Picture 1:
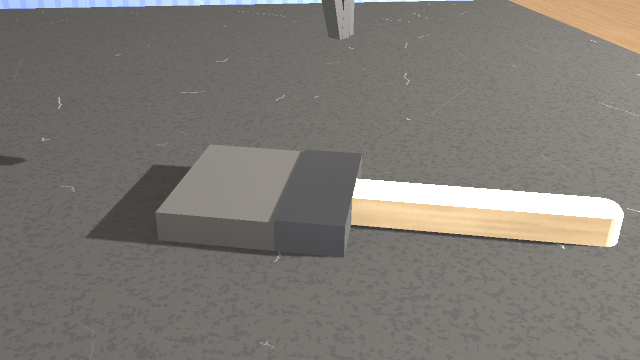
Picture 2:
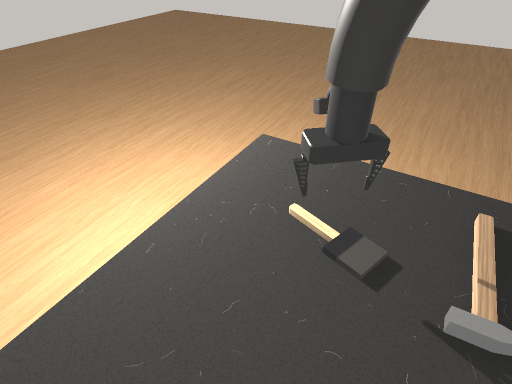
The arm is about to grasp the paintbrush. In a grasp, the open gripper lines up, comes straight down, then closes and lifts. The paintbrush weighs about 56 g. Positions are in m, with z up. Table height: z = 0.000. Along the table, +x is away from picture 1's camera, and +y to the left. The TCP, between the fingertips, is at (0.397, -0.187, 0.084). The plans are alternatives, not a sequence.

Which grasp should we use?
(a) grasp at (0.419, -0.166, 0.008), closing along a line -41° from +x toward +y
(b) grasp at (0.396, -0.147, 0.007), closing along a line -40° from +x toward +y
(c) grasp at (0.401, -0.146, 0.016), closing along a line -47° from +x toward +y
(b)
